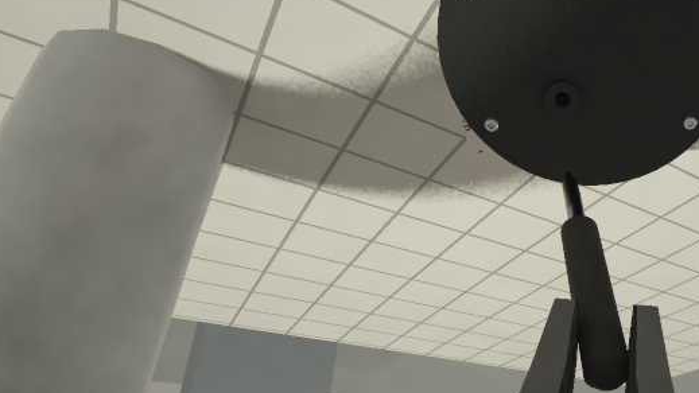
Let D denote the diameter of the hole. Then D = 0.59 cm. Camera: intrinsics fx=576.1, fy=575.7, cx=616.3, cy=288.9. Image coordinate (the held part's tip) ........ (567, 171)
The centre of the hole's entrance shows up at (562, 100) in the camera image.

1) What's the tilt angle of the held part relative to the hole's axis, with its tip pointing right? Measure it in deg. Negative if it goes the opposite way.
-6
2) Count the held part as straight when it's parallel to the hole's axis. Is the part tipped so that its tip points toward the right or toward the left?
Its tip points toward the left.
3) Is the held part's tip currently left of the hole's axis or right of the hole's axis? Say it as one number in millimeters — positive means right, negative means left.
2
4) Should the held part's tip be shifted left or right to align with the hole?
left
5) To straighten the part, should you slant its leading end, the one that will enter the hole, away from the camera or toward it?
toward
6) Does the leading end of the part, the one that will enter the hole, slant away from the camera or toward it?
away
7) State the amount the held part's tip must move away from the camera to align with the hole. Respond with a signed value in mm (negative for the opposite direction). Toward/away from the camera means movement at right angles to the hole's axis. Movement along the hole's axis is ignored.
-3
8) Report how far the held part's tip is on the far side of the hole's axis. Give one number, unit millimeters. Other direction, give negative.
3
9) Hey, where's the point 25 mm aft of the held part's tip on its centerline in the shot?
(576, 217)
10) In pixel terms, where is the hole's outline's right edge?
(570, 100)
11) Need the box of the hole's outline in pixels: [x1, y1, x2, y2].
[554, 92, 570, 108]
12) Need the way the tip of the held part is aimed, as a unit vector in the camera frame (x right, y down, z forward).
[-0.17, -0.66, 0.73]
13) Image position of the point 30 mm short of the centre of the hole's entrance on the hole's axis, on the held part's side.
(561, 143)
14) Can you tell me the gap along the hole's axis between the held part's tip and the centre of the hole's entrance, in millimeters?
41
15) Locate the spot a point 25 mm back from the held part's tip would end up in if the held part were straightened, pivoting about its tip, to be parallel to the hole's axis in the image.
(567, 220)
